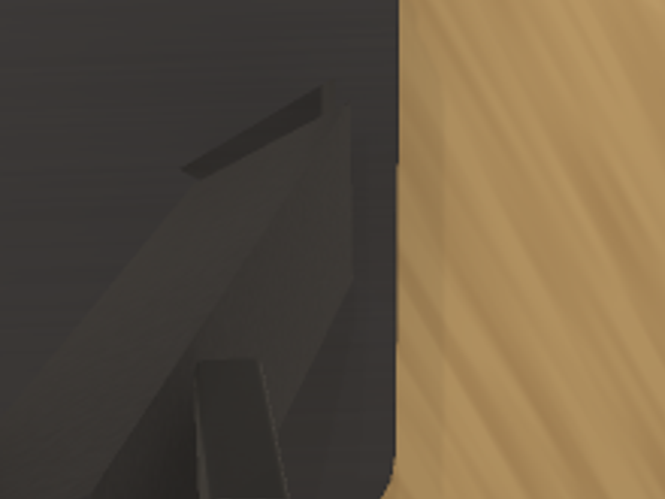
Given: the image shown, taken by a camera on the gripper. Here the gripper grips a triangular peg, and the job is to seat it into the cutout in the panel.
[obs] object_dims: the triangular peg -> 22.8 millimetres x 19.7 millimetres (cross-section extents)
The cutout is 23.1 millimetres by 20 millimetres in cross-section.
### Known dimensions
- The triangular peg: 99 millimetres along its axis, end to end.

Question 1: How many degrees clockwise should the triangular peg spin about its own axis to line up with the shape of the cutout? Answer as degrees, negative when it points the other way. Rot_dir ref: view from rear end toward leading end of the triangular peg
1

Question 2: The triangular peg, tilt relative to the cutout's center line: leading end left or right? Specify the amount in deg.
Right, 17°

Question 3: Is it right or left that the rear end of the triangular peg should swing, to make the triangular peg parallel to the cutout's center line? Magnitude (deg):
Right, 17°

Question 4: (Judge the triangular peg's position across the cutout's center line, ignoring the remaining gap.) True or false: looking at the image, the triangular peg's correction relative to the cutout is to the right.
False
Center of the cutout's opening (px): [283, 165]
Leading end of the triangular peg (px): [298, 188]
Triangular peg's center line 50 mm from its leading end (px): [190, 354]
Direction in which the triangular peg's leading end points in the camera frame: [0.28, -0.26, 0.92]
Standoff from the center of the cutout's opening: 11.6 mm
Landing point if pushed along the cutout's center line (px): [289, 159]
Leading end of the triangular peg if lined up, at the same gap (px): [291, 195]
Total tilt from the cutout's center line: 18°
